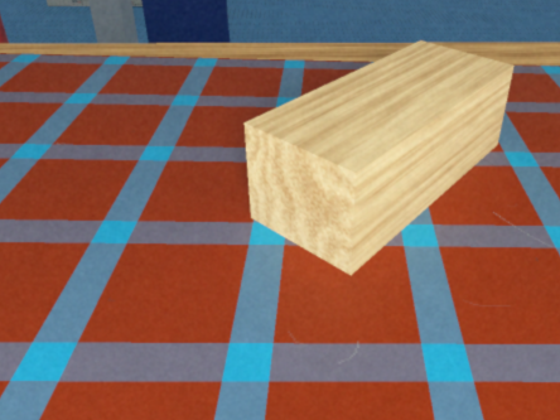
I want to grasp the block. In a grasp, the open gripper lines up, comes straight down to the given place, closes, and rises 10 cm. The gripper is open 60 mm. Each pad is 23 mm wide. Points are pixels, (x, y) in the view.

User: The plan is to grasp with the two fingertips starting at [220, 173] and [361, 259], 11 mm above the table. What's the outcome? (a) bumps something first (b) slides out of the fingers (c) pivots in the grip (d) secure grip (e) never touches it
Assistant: d
